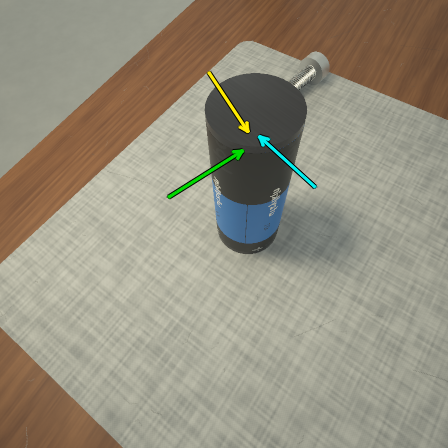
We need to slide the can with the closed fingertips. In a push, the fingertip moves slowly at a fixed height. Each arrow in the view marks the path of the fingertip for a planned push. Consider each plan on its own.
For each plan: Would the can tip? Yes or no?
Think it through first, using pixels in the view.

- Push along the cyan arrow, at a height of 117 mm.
Center of mass: (250, 182)
Path: (314, 186) to (259, 136)
The push is 117 mm up, and the edge of the base is 26 mm past the center of mass.
Tipping takes table friction over about 0.2, and most tables have more.
Answer: Yes

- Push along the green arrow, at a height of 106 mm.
Center of mass: (250, 182)
Path: (169, 196) to (242, 151)
The push is 106 mm up, and the edge of the base is 26 mm past the center of mass.
Tipping takes table friction over about 0.2, and most tables have more.
Answer: Yes
